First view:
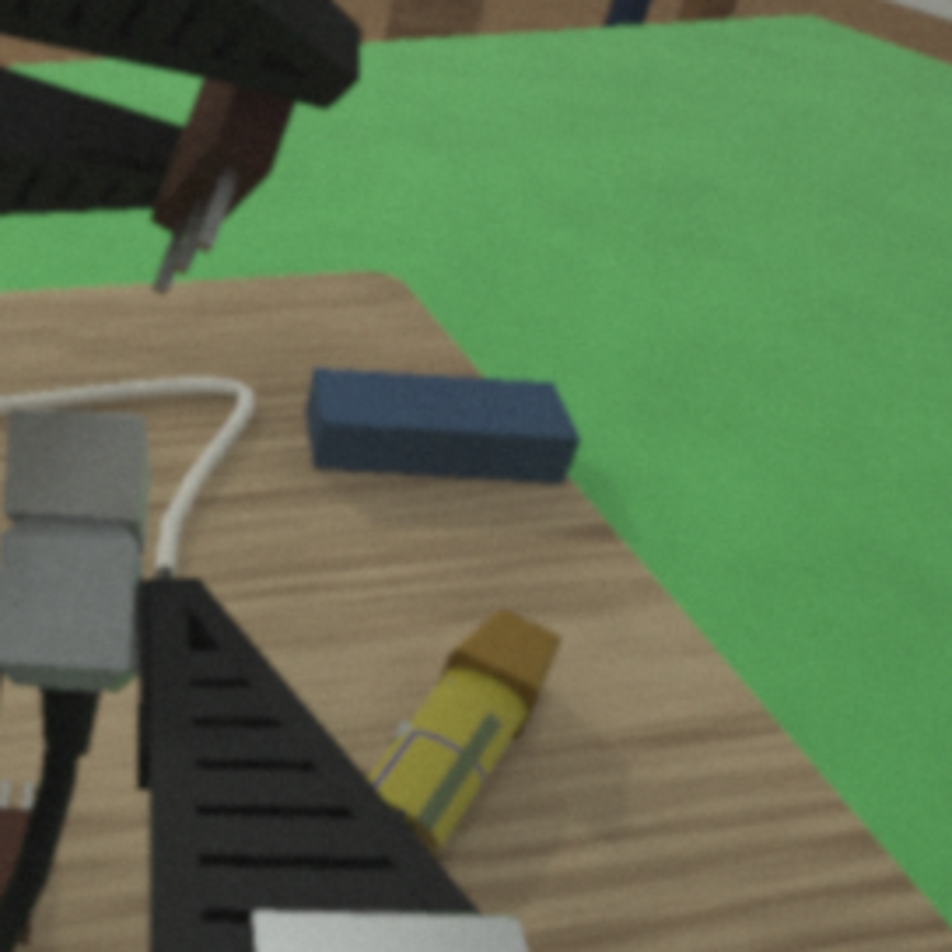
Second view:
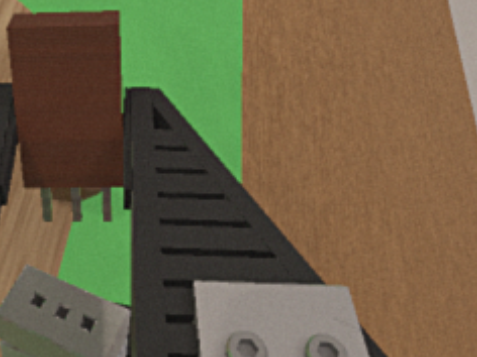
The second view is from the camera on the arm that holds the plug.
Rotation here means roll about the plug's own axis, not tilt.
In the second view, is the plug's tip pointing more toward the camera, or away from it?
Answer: Away
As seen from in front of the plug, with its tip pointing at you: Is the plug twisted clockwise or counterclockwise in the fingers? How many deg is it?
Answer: 0°
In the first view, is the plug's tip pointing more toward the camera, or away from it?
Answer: Toward
